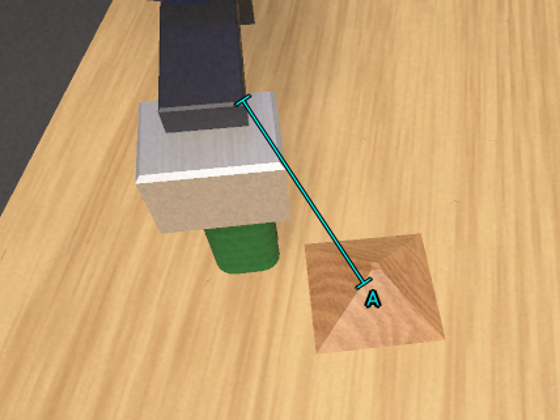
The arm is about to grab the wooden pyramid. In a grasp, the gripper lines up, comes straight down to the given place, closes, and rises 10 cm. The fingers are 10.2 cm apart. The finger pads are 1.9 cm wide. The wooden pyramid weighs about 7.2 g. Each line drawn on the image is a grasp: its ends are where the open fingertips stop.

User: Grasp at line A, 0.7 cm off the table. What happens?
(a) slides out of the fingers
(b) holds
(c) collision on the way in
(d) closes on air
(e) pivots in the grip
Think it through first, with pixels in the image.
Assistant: Open fingertips: (242, 100) and (363, 283)
Way in: a finger hits the wooden pyramid at (378, 264).
Answer: c
